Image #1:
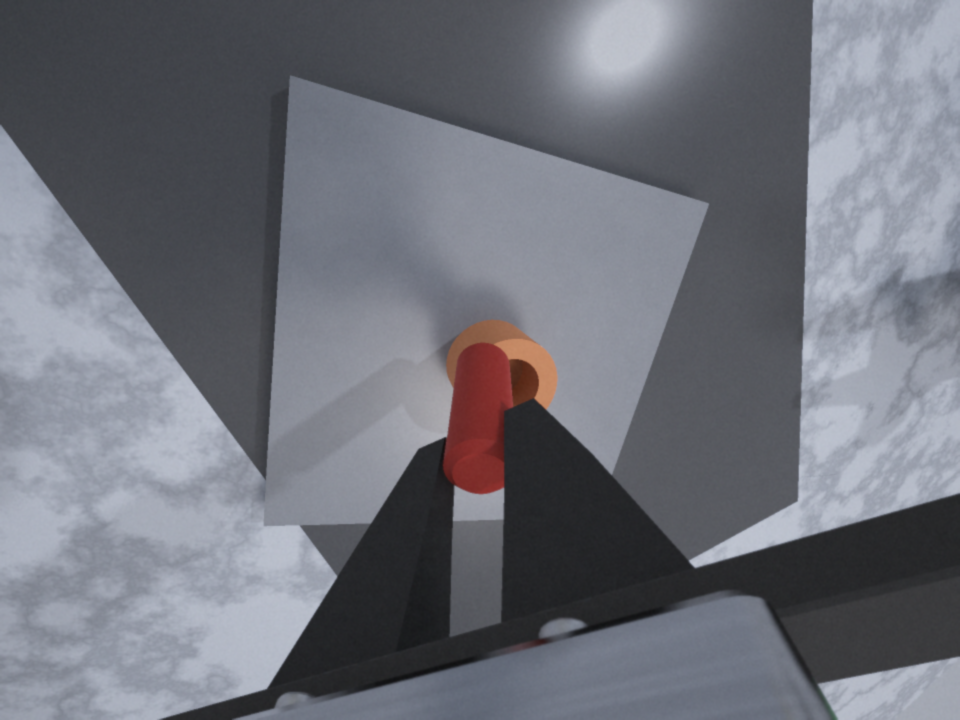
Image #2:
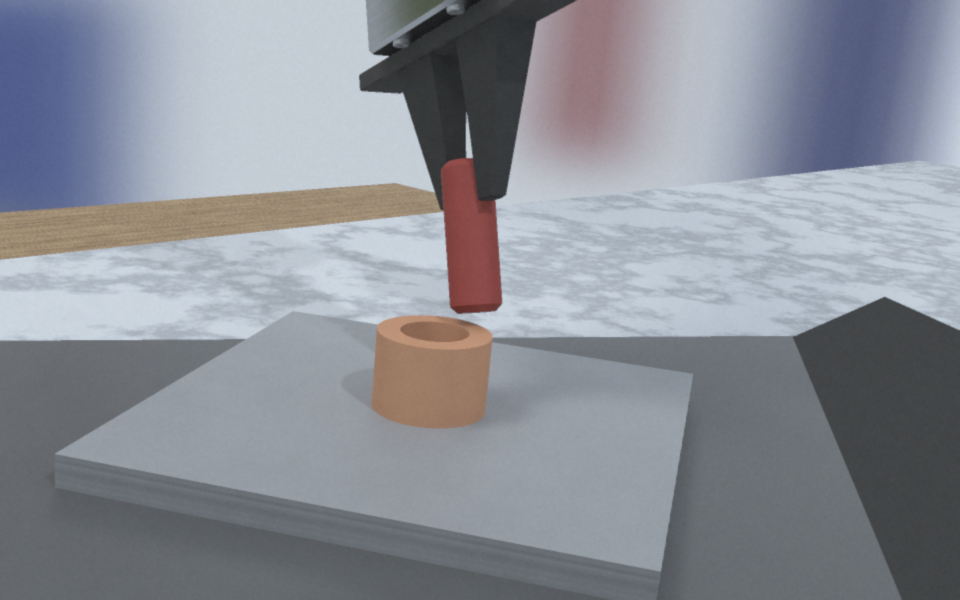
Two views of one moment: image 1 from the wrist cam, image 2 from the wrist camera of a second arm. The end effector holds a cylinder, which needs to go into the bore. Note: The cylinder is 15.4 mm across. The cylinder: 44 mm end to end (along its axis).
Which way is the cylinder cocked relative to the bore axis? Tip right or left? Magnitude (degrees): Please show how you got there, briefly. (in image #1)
Tip at [483, 362]
30 mm back along its center line: [481, 428]
If it were straight, that would be at [520, 408]
The difference has a component of 36.4 px left
At about 4.17 px/mm, that's 36.4 / 4.17 = 8.7 mm
Its tail end leans asin(8.7 / 30) = 17° that way, so its tip points right
So: 17° right
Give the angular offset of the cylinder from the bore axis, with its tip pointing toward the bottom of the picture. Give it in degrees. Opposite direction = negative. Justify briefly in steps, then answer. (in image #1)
Tip at [483, 362]
30 mm back along its center line: [481, 428]
If it were straight, that would be at [520, 408]
The difference has a component of 18.3 px toward the bottom of the picture
At about 3.83 px/mm, that's 18.3 / 3.83 = 4.8 mm
Its tail end leans asin(4.8 / 30) = 9° that way, so its tip points toward the top of the picture
So: -9
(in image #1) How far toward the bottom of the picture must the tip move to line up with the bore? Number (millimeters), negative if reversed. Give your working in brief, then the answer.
Tip at [483, 362], bore at [510, 387]
Gap along the axis ≈ 3.9 mm
Pushed straight in, it lands at [479, 358]
Its miss has a component of 33.2 px toward the top of the picture
Scale that way ≈ 2.96 px/mm
Offset = 33.2 / 2.96 = 11.2 mm
So: +11.2
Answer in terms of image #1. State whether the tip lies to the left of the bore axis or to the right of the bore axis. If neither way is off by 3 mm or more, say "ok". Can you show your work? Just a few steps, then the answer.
Tip at [483, 362], bore at [510, 387]
Gap along the axis ≈ 3.9 mm
Pushed straight in, it lands at [479, 358]
Its miss has a component of 31.8 px left
Scale that way ≈ 3.07 px/mm
Offset = 31.8 / 3.07 = 10.4 mm
So: left
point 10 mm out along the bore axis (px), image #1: [522, 401]
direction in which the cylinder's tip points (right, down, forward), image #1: [0.02, -0.51, 0.86]
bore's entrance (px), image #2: [434, 331]
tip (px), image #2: [476, 312]
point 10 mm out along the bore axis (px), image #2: [437, 297]
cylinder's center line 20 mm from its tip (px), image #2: [472, 243]
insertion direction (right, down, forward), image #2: [-0.09, 0.96, 0.26]
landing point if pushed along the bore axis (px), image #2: [475, 325]
